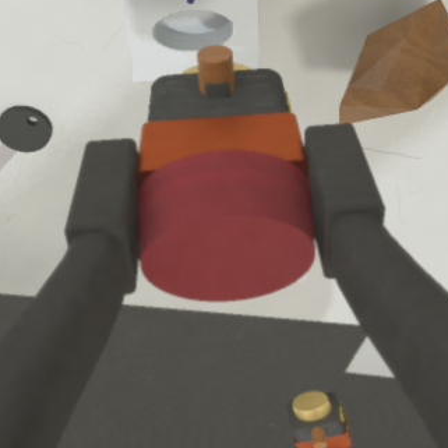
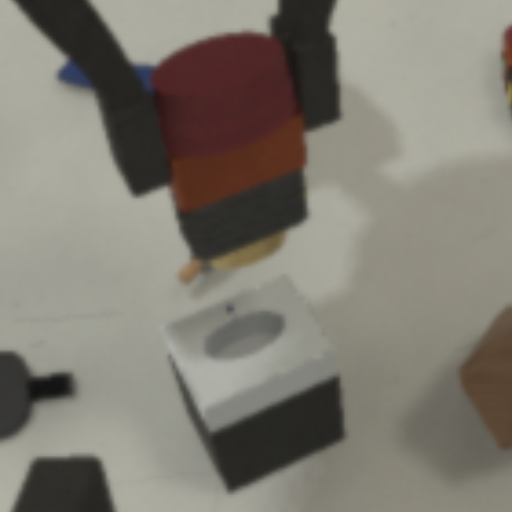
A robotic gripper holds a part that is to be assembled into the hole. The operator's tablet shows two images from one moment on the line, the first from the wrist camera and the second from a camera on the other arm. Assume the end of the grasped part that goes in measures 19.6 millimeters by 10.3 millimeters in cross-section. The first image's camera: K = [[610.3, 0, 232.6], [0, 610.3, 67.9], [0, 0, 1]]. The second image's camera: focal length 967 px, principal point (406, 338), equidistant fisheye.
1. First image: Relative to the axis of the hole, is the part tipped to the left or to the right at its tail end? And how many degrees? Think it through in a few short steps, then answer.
Tip at (216, 80)
50 mm back along its center line: (227, 247)
If it were straight, that would be at (225, 255)
The difference has a component of 1.9 px to the right
At about 6.39 px/mm, that's 1.9 / 6.39 = 0.3 mm
Its tail end leans asin(0.3 / 50) = 0° that way
Answer: 0°
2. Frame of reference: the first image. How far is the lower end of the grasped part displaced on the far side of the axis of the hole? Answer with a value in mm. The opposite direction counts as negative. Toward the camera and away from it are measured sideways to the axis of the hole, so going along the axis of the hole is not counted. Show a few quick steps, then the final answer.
The first image: tip at (216, 80), hole at (193, 31)
The second image: tip at (248, 249), hole at (244, 334)
Let g be the gap along the axis, d the offset away from the first image's camera, and s the offset to the right in the first image
s ≈ 5.4 mm
In the first image it looks 11.0 mm out along the axis: 0.48 g + 0.88 d - 0.03 s = 11.0
In the second image it looks 19.1 mm out along the axis: 0.6 g - 0.78 d + 0.16 s = 19.1
Solving: g = 27.4 mm, d = -2.3 mm
Answer: -2.3
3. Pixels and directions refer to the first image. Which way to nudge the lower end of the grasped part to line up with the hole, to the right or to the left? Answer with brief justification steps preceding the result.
Tip at (216, 80), hole at (193, 31)
Gap along the axis ≈ 27.3 mm
Pushed straight in, it lands at (213, 23)
Its miss has a component of 20.5 px to the right
Scale that way ≈ 3.78 px/mm
Offset = 20.5 / 3.78 = 5.4 mm
Answer: Left
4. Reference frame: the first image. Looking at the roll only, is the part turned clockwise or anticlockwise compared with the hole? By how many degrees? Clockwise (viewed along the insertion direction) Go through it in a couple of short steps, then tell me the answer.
Across its tip, its midline runs from (176, 83) to (256, 78)
Matched to the hole, that would run from (176, 83) to (256, 78)
So it's rolled about 0°
Answer: 0°
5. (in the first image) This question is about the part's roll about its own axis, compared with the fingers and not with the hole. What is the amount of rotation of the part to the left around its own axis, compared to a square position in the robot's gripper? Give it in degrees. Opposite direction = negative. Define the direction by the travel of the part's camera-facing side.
0
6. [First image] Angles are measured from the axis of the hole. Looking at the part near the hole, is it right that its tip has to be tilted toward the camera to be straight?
Yes
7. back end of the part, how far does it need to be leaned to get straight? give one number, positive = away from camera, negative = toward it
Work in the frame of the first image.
+2°
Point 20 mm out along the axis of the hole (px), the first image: (193, 71)
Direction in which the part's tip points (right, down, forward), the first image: [-0.06, -0.50, 0.86]
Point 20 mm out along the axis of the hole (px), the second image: (234, 284)
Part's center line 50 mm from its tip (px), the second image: (218, 74)
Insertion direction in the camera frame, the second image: [-0.01, 0.59, 0.81]
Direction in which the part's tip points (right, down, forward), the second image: [0.00, 0.61, 0.79]
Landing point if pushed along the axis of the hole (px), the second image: (261, 320)
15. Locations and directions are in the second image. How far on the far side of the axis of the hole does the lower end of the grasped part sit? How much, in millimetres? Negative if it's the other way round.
3.3
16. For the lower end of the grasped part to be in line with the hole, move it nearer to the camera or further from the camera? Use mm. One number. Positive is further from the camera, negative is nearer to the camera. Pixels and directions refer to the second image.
-3.3
